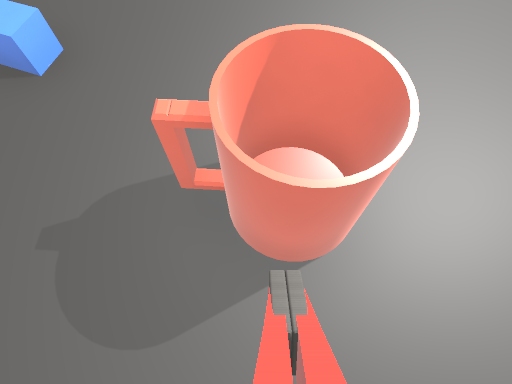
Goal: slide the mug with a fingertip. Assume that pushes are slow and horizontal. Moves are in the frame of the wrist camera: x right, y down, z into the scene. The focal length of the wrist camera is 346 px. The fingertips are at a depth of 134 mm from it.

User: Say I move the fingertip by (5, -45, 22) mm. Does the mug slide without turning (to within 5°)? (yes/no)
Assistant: yes

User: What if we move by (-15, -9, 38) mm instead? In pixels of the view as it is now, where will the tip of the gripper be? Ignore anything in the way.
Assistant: (248, 250)

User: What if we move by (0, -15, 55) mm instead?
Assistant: (276, 233)
